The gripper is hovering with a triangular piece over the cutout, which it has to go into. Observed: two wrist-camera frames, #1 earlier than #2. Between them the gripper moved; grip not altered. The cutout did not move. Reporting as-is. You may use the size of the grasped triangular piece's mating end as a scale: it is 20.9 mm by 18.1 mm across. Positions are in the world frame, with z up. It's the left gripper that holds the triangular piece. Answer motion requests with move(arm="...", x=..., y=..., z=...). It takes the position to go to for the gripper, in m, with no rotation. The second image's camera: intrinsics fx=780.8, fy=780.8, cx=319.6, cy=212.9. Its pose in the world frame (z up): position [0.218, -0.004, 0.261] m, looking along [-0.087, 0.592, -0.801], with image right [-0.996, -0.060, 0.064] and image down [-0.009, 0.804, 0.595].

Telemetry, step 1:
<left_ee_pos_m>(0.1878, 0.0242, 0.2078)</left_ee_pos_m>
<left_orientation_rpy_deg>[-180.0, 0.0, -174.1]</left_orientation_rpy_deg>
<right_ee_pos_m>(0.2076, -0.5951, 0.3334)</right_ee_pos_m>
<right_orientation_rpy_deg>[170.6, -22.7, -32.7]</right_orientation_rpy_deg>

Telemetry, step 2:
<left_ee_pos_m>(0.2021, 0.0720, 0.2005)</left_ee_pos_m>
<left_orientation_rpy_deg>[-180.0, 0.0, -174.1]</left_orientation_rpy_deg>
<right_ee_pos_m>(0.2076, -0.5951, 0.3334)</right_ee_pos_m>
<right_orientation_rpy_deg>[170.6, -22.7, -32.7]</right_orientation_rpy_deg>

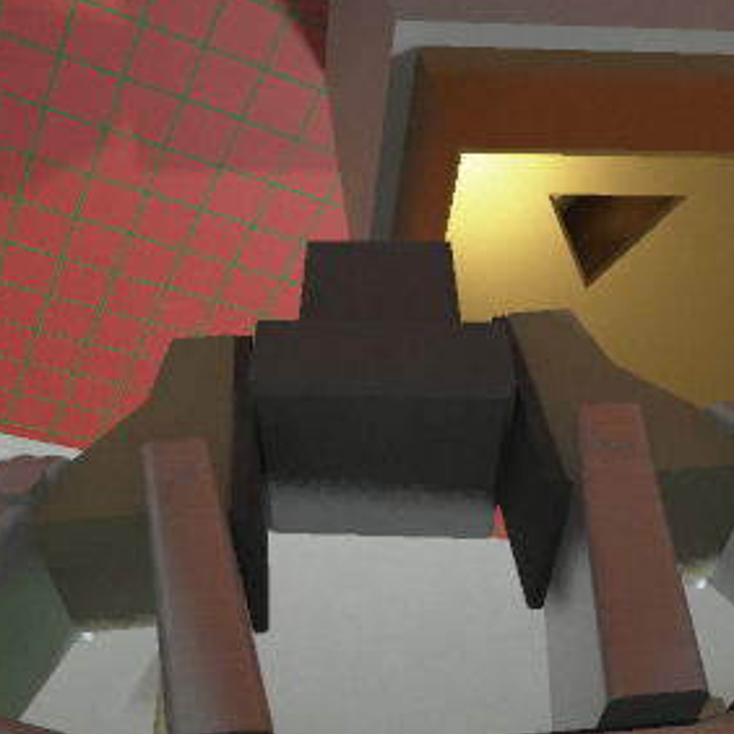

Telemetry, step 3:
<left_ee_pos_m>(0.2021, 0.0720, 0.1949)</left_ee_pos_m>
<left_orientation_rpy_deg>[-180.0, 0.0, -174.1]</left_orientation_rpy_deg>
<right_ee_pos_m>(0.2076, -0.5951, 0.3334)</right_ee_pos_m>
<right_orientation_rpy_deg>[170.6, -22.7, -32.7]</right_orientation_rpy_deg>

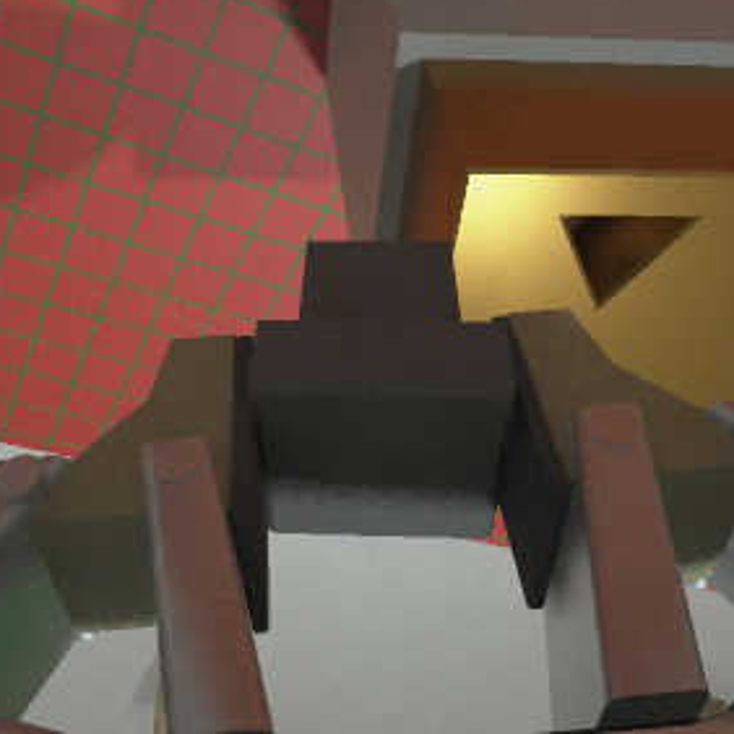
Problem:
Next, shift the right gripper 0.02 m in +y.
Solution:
move(arm="right", x=0.2076, y=-0.5751, z=0.3334)
